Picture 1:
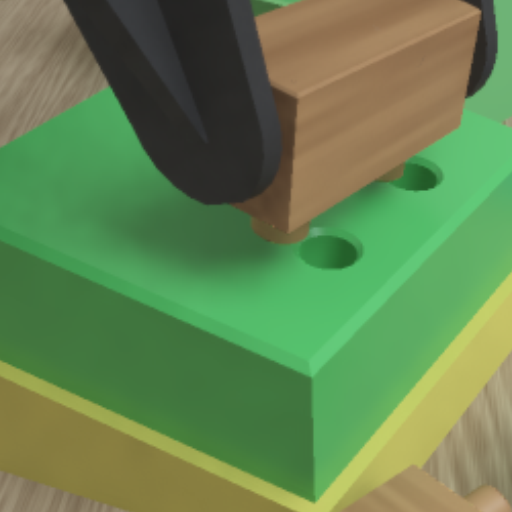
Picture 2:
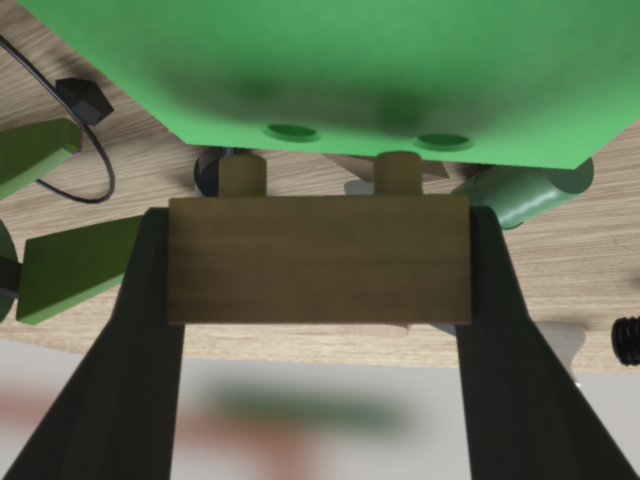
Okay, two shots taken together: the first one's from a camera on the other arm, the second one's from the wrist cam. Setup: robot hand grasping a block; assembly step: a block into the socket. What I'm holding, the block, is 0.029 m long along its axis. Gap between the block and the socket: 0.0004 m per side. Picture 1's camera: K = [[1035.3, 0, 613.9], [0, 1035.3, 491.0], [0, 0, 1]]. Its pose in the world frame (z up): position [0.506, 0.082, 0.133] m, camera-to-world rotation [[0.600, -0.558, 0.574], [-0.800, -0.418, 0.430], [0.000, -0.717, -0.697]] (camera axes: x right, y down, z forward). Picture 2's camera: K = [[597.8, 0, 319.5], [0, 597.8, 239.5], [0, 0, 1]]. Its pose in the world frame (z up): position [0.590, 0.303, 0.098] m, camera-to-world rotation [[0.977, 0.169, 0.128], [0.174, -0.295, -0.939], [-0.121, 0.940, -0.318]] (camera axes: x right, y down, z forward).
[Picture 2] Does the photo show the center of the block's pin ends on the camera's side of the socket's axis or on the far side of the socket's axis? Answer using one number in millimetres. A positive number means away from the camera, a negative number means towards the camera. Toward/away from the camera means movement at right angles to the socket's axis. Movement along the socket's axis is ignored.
-2.2
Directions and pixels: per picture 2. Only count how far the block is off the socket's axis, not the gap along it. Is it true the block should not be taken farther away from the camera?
No
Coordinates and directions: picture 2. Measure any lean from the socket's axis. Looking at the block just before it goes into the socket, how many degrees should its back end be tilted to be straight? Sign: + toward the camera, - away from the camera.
+2°
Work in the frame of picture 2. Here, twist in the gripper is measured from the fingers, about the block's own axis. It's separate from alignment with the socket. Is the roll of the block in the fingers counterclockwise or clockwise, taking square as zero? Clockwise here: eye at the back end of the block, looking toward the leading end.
counterclockwise
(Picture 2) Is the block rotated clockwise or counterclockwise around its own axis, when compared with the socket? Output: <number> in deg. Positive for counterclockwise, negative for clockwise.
-3
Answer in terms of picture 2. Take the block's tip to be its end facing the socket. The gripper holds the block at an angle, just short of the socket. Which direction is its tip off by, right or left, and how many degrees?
Left, 6 degrees
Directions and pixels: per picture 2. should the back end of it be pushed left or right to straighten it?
left
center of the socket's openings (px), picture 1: [372, 208]
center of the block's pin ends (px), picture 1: [332, 198]
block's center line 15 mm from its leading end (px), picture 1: [341, 111]
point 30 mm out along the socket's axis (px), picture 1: [377, 35]
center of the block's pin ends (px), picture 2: [319, 156]
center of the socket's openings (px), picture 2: [365, 138]
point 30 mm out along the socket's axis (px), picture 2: [350, 306]
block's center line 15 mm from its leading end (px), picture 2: [319, 242]
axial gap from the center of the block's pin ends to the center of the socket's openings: 4.6 mm
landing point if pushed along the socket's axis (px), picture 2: [322, 131]
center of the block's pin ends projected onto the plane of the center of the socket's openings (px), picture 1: [332, 223]
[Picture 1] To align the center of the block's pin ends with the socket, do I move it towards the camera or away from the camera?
away
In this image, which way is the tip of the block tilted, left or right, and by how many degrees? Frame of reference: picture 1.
Left, 5 degrees
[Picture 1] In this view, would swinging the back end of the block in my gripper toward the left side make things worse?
No
